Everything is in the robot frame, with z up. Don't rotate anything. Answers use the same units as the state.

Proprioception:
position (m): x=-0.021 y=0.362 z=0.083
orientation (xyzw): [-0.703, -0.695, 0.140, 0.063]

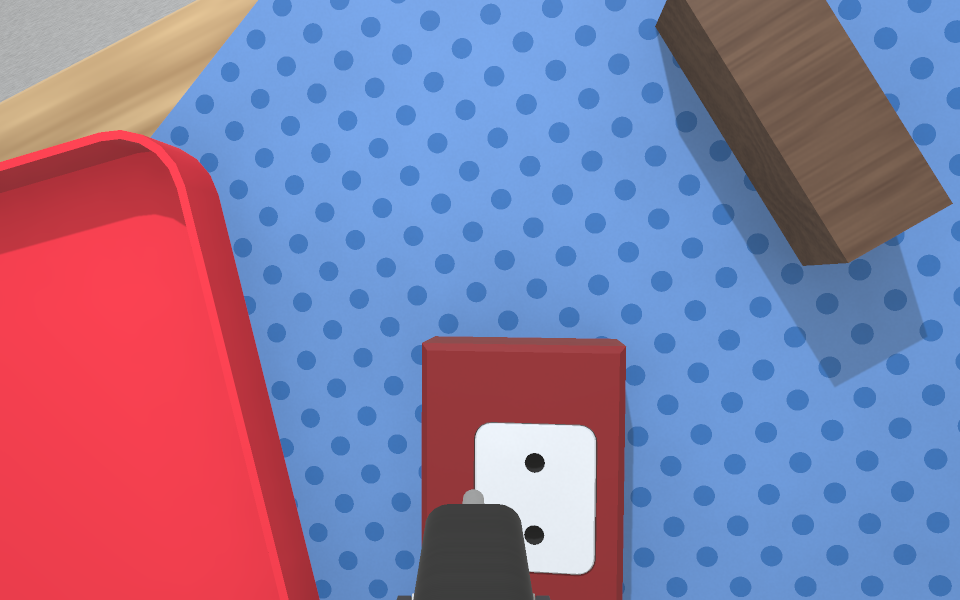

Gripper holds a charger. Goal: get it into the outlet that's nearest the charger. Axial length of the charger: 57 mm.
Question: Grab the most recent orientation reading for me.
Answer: [-0.703, -0.695, 0.140, 0.063]
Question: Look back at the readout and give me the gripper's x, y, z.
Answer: x=-0.021 y=0.362 z=0.083
